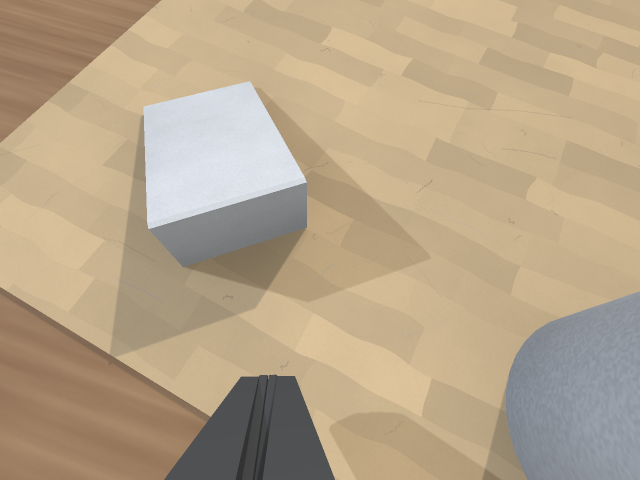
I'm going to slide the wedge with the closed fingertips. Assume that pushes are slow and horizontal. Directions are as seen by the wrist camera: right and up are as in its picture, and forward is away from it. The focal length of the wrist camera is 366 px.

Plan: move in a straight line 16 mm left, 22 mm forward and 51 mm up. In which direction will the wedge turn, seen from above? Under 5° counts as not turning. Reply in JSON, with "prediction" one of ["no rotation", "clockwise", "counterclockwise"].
{"prediction": "no rotation"}

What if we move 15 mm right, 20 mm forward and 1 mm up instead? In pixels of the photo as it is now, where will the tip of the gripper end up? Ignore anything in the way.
[324, 358]
